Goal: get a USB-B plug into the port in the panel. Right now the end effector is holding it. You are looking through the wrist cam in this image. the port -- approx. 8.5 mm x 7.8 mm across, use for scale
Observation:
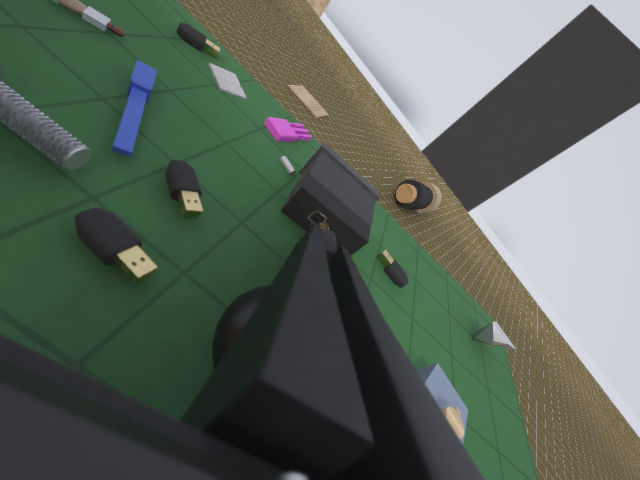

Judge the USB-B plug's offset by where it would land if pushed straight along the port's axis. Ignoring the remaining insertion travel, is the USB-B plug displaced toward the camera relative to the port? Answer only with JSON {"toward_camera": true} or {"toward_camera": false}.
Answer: {"toward_camera": false}

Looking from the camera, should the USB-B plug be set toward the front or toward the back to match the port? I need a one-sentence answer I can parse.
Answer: It should be set toward the front.

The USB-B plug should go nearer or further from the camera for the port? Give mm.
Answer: Nearer, 3 mm.

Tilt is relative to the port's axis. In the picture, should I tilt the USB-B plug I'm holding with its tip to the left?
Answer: No

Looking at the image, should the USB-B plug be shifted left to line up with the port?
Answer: Yes

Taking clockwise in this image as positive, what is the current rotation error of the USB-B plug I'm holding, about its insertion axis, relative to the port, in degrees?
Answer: -27°

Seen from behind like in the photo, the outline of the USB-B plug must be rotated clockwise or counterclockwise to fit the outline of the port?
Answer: clockwise

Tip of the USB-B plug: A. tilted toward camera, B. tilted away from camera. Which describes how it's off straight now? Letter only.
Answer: B

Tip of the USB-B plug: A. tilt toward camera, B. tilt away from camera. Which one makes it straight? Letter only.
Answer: A

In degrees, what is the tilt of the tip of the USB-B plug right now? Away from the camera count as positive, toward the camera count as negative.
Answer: +12°
